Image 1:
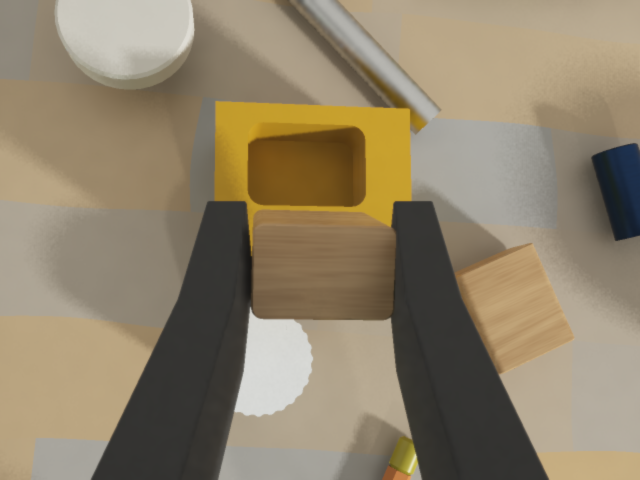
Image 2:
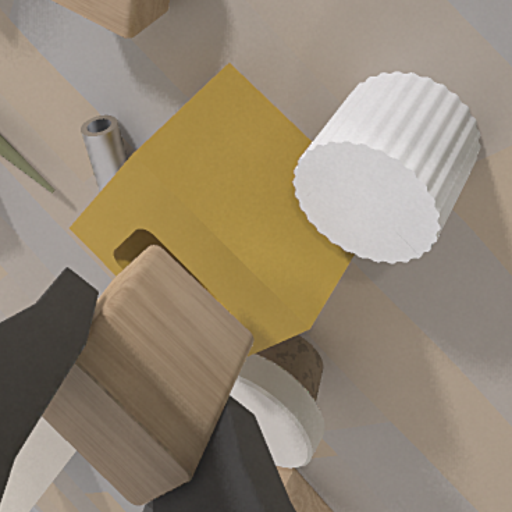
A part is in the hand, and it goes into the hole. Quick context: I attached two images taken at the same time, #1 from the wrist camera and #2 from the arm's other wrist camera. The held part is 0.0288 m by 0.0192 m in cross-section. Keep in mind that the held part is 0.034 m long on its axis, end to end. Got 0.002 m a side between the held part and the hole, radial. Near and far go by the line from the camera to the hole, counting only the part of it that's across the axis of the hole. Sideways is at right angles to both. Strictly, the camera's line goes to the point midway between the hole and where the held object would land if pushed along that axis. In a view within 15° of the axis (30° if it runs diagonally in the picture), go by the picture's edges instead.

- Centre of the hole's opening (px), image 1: (307, 164)
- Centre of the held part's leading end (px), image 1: (310, 249)
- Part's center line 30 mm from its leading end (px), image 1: (322, 269)
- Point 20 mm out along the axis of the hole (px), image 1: (317, 146)
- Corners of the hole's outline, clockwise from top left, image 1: (248, 121), (365, 125), (366, 207), (247, 204)
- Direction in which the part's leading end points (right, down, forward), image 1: [-0.09, -0.13, 0.99]
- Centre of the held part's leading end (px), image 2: (180, 309)
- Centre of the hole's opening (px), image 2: (170, 286)
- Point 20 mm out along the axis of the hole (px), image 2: (123, 343)
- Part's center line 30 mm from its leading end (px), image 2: (114, 418)
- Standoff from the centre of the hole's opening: 16.9 mm
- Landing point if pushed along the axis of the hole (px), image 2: (221, 257)
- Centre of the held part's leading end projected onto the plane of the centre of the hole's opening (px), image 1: (302, 255)

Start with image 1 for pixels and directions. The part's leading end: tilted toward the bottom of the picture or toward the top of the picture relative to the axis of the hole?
Up

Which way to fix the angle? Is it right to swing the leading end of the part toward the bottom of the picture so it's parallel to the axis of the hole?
Yes

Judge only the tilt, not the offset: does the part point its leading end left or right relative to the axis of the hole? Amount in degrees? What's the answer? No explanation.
Right, 2°

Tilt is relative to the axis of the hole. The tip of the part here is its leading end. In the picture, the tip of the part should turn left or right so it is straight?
left

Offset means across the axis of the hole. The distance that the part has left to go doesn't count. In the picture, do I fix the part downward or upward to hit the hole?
Fix it upward in the picture.

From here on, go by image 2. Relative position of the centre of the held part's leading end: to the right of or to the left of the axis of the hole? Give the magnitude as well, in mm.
Right, 5.1 mm

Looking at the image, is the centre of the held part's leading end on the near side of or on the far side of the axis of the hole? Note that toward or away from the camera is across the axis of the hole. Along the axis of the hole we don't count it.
Near side

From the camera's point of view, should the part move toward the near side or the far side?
Toward the far side.
